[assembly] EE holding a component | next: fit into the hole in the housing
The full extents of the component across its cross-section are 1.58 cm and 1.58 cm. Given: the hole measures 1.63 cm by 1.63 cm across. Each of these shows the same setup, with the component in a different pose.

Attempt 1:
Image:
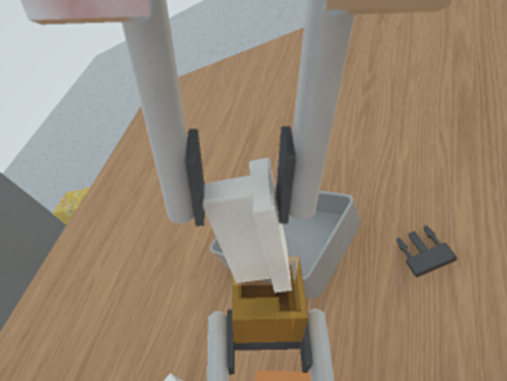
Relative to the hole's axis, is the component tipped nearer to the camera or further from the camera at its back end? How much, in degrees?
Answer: nearer, 2.4 degrees
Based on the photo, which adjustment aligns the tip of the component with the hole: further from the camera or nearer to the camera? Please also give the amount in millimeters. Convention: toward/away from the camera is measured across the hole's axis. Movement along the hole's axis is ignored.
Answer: nearer, 1.8 mm
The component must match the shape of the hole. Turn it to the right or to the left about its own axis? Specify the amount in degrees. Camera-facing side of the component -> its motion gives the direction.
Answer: 0.0 degrees
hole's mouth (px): [267, 285]

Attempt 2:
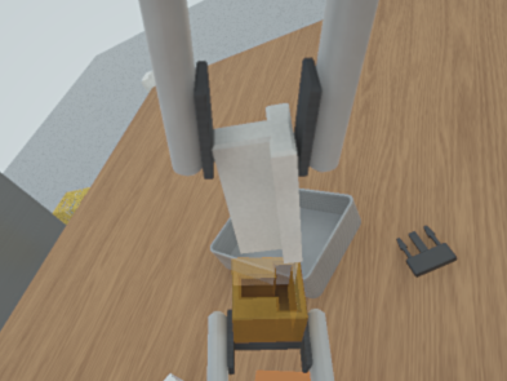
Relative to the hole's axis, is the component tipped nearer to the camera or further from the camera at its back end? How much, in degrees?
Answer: nearer, 1.5 degrees
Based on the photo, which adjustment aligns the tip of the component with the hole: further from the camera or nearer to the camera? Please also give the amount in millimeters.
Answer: nearer, 2.9 mm
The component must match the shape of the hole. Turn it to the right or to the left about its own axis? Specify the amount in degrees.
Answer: 0.0 degrees
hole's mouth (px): [267, 285]

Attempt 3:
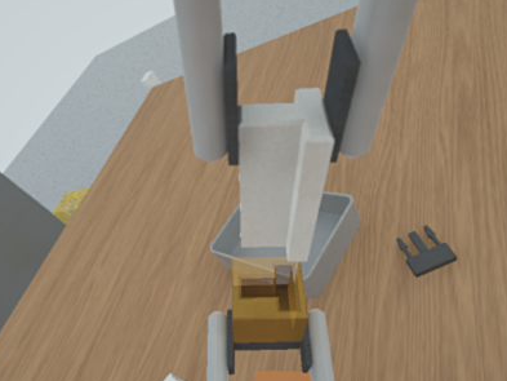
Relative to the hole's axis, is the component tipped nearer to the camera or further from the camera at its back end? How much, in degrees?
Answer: 0.0 degrees
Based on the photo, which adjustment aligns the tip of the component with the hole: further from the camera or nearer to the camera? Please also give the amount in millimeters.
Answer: 0.0 mm
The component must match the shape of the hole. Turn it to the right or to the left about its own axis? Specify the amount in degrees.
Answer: 0.0 degrees
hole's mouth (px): [267, 285]

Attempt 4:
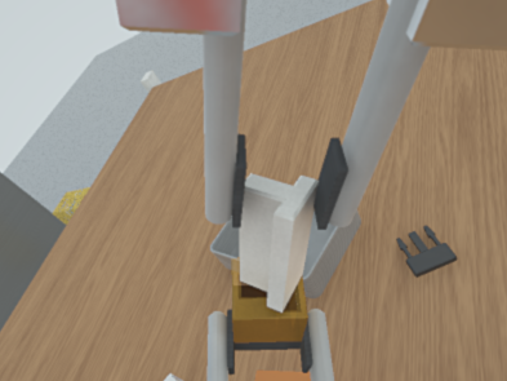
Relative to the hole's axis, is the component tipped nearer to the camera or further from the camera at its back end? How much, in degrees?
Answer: further, 6.3 degrees
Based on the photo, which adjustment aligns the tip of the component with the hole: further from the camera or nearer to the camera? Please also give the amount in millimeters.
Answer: further, 0.2 mm
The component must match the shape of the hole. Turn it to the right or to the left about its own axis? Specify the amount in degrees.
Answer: right, 28.9 degrees
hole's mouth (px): [267, 285]

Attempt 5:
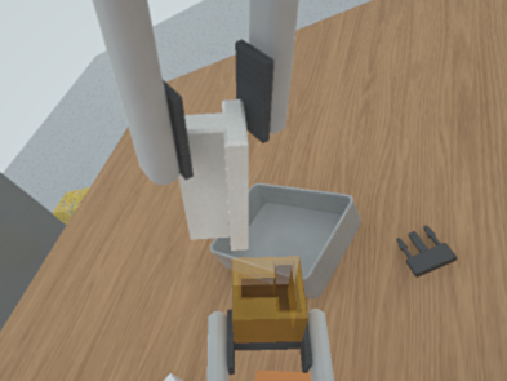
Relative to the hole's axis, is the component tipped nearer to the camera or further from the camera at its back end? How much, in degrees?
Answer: 0.0 degrees
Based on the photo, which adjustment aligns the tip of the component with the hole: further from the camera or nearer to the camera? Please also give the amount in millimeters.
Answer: nearer, 9.4 mm
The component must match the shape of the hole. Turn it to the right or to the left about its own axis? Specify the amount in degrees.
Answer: left, 2.6 degrees
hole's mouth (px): [267, 285]

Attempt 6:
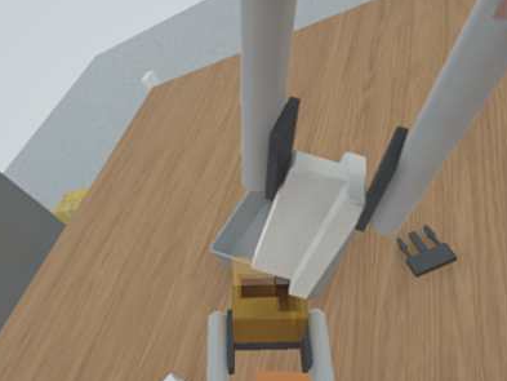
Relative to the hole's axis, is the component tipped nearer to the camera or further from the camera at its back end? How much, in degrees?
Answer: further, 2.3 degrees
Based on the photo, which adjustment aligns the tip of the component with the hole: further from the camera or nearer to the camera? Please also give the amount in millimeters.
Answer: further, 1.3 mm
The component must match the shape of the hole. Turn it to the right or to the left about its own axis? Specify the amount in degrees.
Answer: right, 12.8 degrees
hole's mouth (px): [267, 285]

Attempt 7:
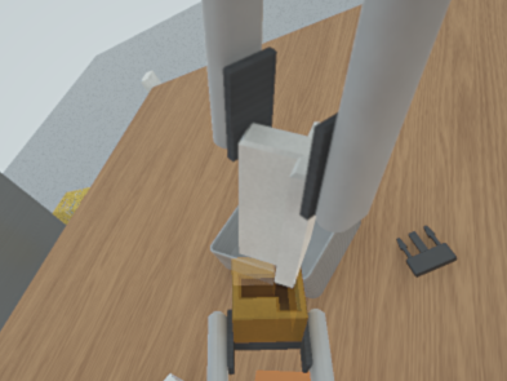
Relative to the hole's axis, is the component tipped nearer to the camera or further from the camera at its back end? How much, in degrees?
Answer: nearer, 1.5 degrees
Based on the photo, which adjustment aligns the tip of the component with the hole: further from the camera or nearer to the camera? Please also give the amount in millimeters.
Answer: further, 2.6 mm
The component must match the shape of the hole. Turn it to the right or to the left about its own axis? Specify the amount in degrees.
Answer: right, 22.5 degrees
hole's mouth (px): [267, 285]

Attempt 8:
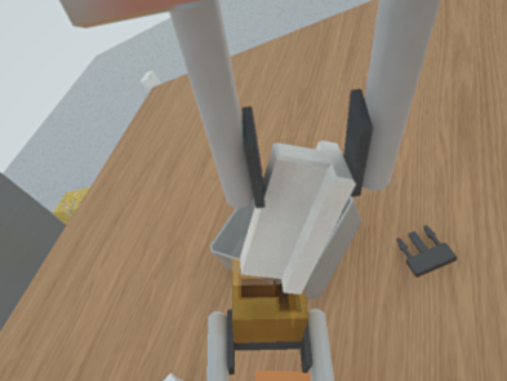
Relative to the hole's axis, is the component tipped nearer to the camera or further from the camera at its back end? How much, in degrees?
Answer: further, 11.0 degrees
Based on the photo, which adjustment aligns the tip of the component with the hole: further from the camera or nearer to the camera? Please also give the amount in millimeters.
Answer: further, 2.6 mm
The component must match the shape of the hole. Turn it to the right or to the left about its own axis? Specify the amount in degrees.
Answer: 0.0 degrees
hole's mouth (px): [267, 285]
